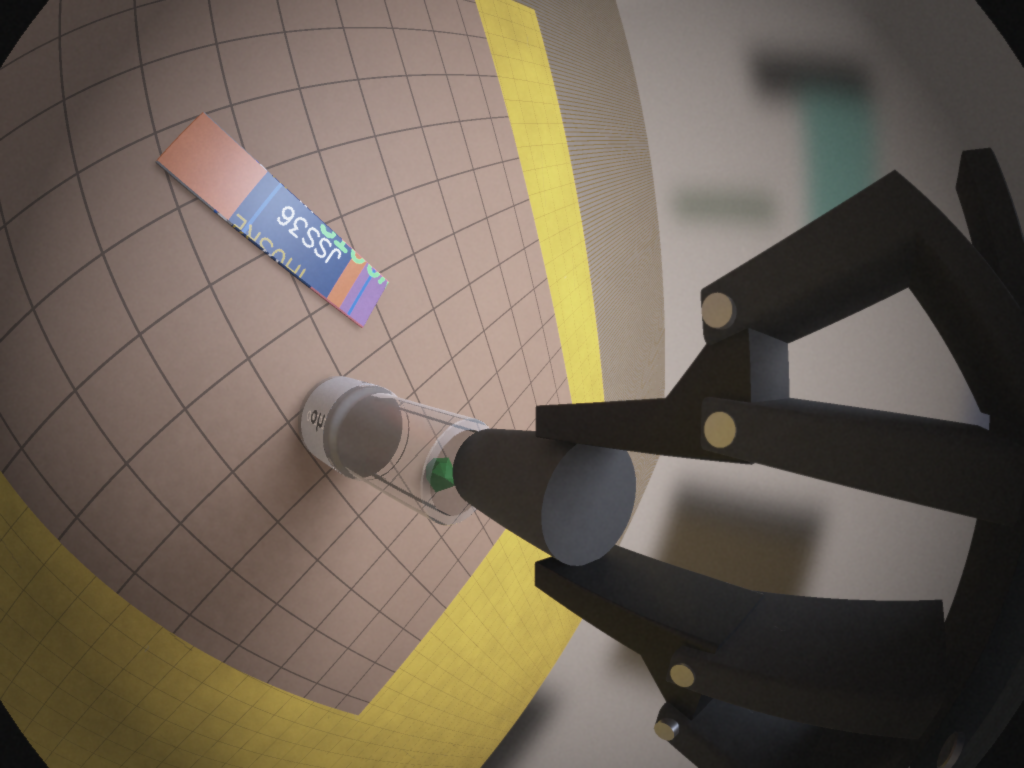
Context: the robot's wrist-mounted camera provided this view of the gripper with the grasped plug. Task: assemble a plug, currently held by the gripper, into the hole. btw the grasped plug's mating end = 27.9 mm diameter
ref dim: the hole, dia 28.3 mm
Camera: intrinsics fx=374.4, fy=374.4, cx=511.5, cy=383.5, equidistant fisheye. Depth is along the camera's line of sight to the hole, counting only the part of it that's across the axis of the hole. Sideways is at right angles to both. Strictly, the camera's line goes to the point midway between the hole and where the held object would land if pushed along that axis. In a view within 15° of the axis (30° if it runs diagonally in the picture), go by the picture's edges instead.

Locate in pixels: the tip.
(489, 468)

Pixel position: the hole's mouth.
(463, 473)

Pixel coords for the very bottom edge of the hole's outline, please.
(447, 515)

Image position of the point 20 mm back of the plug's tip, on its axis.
(527, 481)

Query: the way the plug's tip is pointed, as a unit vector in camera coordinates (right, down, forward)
[-0.55, 0.02, 0.83]

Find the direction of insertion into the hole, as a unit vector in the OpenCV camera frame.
[-0.82, -0.15, 0.56]

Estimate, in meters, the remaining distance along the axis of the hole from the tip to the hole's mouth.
0.005 m

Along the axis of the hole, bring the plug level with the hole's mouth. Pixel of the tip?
(476, 464)

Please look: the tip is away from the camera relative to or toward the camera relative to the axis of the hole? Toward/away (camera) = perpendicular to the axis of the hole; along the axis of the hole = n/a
away

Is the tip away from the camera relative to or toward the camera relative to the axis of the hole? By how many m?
away, 0.005 m

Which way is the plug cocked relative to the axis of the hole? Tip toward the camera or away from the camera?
away
